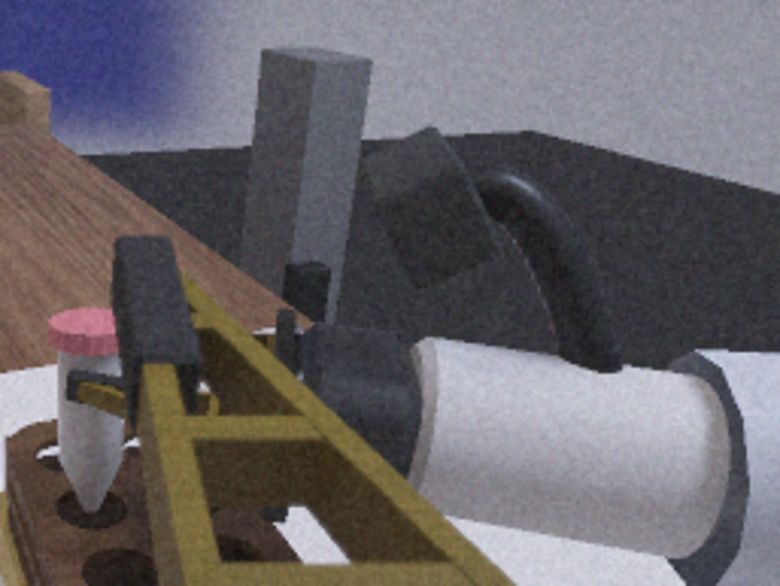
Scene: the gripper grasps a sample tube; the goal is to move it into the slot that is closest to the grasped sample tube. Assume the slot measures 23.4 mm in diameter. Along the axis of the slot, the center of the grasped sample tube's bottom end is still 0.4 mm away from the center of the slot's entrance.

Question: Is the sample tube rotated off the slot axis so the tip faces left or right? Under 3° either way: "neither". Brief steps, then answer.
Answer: Tip at (90, 508)
50 mm back along its center line: (90, 365)
If it were straight, that would be at (96, 370)
The difference has a component of 5.8 px left
At about 3.26 px/mm, that's 5.8 / 3.26 = 1.8 mm
Its upper end leans asin(1.8 / 50) = 2° that way, so its tip points right
=> neither
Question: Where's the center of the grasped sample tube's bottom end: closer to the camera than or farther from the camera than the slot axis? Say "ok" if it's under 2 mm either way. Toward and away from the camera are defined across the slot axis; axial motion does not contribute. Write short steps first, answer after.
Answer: Tip at (90, 508), slot at (91, 507)
Gap along the axis ≈ 0.4 mm
Pushed straight in, it lands at (90, 509)
Its miss has a component of 1.4 px closer to the camera
Scale that way ≈ 1.79 px/mm
Offset = 1.4 / 1.79 = 0.8 mm
=> ok
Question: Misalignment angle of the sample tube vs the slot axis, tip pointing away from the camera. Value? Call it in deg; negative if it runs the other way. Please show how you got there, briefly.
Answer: If it were straight, the sample tube would be seen about 55° from end-on
It's seen about 60° from end-on
Its upper end leans 60 - 55 = 5° farther from the camera, so its tip points closer to the camera
=> -5
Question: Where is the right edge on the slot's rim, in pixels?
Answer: (126, 509)
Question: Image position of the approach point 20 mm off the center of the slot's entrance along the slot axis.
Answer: (93, 455)
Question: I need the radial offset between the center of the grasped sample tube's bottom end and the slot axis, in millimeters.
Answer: 0.8 mm
